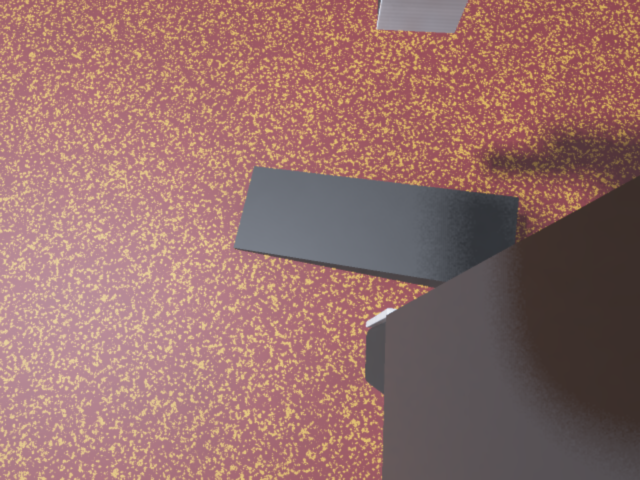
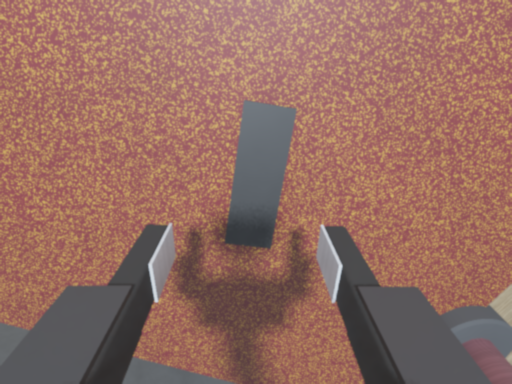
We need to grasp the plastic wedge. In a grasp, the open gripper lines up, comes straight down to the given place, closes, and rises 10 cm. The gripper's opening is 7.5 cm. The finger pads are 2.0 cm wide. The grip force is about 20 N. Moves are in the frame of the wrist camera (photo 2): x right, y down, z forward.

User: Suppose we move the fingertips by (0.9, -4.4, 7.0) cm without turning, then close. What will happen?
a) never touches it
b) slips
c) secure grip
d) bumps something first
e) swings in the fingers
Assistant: c

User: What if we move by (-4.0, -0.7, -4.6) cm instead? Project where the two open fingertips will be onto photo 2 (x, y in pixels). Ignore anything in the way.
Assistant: (17, 243) and (235, 244)

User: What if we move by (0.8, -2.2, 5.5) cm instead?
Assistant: (208, 195) and (312, 196)
